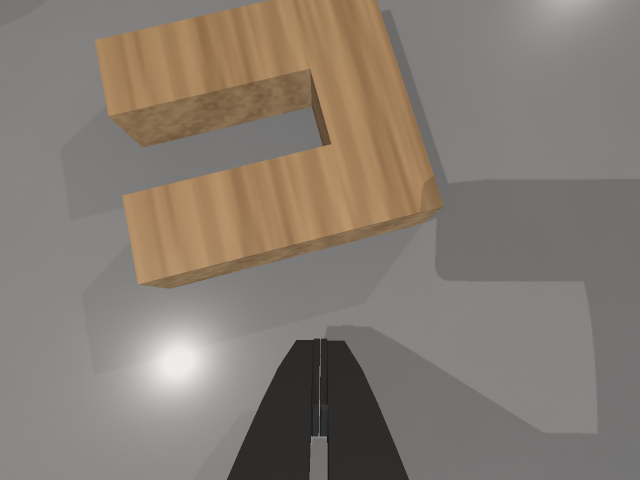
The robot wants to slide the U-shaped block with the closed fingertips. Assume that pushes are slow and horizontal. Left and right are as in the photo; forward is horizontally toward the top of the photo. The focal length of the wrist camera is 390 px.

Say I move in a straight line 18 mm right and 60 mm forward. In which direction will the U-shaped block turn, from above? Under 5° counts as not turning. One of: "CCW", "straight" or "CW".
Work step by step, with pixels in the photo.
The push goes from (320, 351) to (372, 168).
In the photo, it goes mostly up.
The center of mass is at (278, 133). Projected to the push's height, it's at (277, 126).
The push's line passes right of the center of mass.
Pushing up, right of the center of mass, turns it counterclockwise.
Answer: CCW

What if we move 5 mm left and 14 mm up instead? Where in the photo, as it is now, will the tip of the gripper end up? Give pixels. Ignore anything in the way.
(301, 357)
